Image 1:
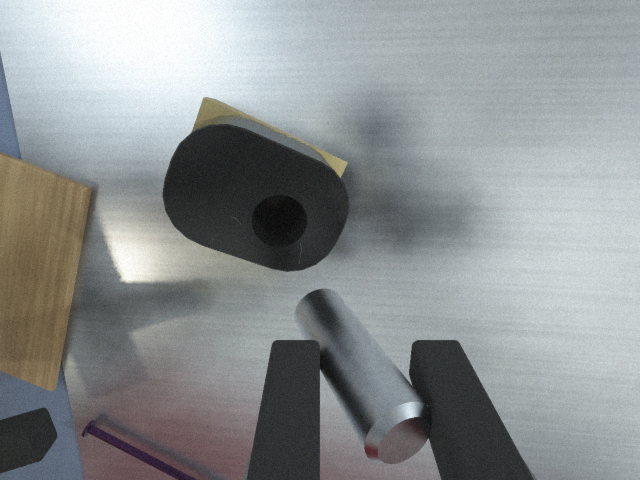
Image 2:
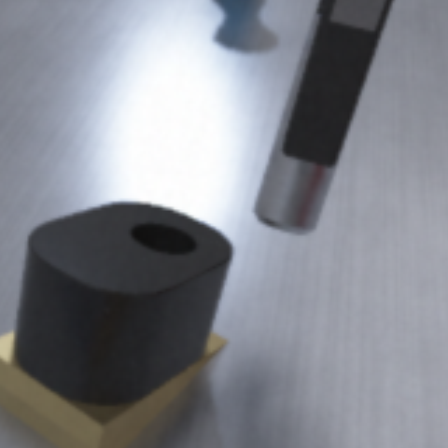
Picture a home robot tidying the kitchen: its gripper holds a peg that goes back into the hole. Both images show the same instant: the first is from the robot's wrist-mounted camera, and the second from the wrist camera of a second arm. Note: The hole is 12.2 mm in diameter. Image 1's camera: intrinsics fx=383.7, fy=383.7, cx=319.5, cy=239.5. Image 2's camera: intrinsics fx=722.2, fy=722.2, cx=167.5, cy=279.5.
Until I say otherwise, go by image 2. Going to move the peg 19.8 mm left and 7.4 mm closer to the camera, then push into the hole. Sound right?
Not yet. Swing the peg's rear end 13 degrees closer to the camera, pivoting on its tip. Then make that move, and push it straight in.
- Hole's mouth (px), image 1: [279, 221]
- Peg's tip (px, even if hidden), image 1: [316, 308]
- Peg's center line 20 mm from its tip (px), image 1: [354, 365]
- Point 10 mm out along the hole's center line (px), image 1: [282, 238]
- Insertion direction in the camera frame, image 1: [-0.14, -0.38, 0.91]
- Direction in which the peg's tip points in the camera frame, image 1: [-0.36, -0.38, 0.85]
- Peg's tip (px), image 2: [281, 227]
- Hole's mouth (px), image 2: [164, 238]
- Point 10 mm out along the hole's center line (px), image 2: [176, 186]
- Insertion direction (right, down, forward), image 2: [-0.21, 0.86, 0.46]
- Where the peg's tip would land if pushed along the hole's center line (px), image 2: [273, 251]
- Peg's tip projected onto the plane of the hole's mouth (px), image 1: [314, 296]
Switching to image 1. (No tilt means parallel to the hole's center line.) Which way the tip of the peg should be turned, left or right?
It should be turned to the right.
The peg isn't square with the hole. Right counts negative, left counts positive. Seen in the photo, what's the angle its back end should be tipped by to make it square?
12°
